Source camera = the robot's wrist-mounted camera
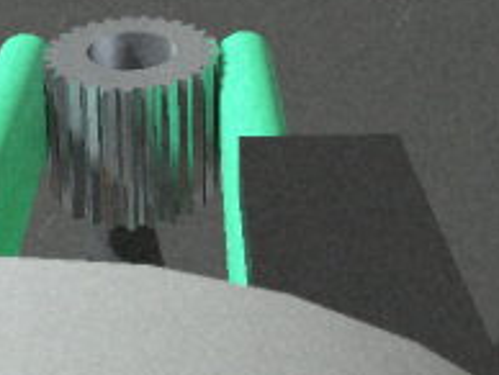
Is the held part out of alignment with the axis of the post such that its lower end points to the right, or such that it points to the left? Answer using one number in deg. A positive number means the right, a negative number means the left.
-11
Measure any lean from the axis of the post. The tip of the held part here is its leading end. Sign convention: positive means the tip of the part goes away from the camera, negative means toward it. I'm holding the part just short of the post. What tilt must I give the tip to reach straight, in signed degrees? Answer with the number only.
10
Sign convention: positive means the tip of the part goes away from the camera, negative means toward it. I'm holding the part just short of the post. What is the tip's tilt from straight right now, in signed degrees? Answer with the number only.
-10
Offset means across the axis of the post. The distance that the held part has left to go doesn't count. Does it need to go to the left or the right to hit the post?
left
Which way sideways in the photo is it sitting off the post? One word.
right
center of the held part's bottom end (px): (135, 177)
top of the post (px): (117, 227)
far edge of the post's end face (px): (113, 209)
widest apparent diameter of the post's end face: 50 px
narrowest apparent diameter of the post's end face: 37 px
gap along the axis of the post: 1.10 cm
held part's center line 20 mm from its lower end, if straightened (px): (112, 84)
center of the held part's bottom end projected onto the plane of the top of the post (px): (146, 224)
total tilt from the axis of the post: 14°
